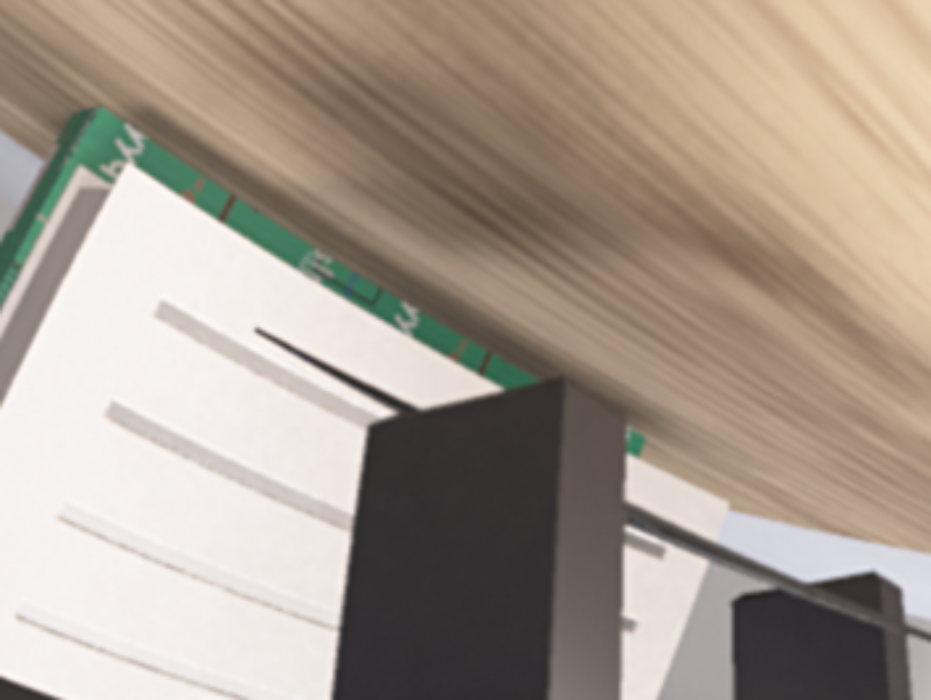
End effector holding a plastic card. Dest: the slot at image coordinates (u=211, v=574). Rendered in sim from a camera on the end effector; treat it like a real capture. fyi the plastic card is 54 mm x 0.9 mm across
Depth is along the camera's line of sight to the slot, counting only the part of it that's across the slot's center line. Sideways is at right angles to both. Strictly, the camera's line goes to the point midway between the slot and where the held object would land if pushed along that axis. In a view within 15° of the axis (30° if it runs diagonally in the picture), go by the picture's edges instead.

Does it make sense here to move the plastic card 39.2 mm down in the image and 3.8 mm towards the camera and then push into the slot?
Not yet. Tilt the plastic card's back end 5° up in the image and 3° away from the camera, pivoting on its tip. Then make that move, and slide it straight in.
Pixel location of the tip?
(397, 410)
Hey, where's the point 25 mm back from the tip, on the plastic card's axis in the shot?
(474, 448)
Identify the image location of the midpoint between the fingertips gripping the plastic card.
(691, 523)
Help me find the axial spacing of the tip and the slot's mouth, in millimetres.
21.1
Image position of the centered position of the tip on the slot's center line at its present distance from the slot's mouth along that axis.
(261, 616)
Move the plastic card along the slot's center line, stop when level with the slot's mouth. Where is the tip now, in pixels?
(336, 389)
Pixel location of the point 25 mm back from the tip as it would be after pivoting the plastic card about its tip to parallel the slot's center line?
(488, 440)
